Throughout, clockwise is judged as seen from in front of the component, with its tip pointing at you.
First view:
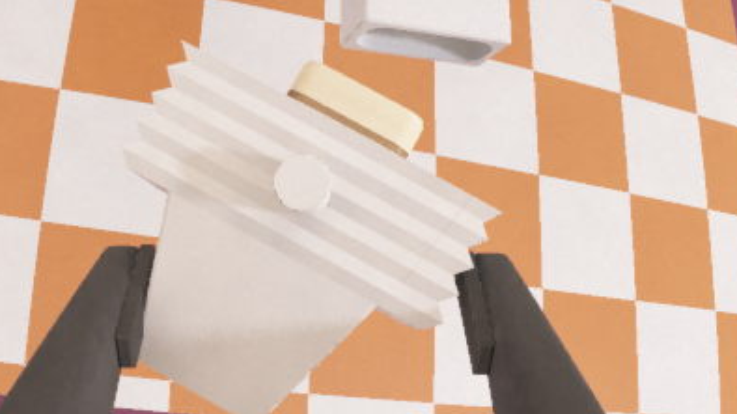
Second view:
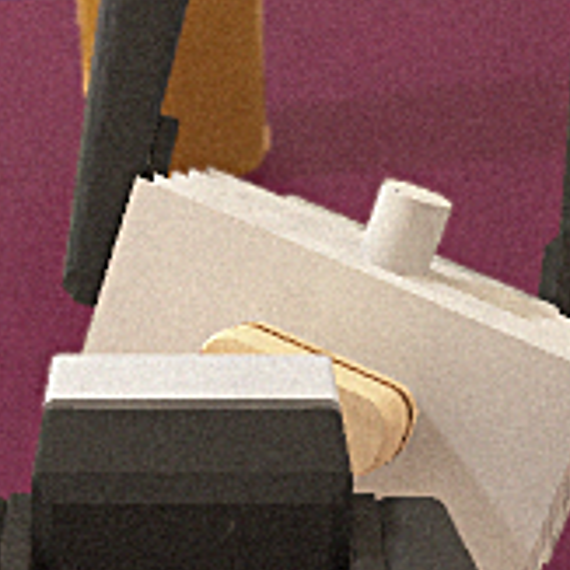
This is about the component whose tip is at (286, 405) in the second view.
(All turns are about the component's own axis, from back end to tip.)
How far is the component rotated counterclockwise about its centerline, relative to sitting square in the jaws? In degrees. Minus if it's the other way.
-1.5
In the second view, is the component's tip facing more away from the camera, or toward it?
toward
